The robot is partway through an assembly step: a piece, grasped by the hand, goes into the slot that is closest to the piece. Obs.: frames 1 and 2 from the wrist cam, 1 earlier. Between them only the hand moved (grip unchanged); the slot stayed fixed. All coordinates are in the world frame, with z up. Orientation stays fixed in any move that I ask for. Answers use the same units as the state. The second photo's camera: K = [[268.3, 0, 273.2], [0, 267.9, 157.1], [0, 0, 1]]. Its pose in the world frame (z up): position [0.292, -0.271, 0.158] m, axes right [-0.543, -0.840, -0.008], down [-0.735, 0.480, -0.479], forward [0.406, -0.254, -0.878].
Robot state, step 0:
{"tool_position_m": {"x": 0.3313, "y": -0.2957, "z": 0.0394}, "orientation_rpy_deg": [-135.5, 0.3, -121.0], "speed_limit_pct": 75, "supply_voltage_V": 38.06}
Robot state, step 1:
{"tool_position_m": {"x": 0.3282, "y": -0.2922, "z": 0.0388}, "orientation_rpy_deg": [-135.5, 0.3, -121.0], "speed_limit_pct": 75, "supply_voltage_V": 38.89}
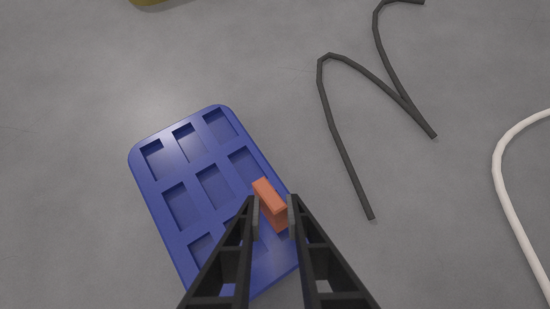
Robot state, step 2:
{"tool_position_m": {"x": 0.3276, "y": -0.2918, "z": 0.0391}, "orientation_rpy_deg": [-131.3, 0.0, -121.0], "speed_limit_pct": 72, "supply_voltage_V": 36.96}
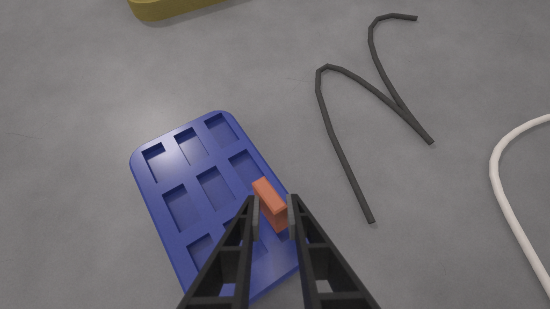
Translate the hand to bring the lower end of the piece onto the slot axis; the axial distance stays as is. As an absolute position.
{"x": 0.3277, "y": -0.2958, "z": 0.0391}

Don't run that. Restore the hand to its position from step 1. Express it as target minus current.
{"x": 0.0006, "y": -0.0004, "z": -0.0003}

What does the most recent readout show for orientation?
[-131.3, 0.0, -121.0]

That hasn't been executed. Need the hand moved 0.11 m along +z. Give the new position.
{"x": 0.3276, "y": -0.2918, "z": 0.1491}
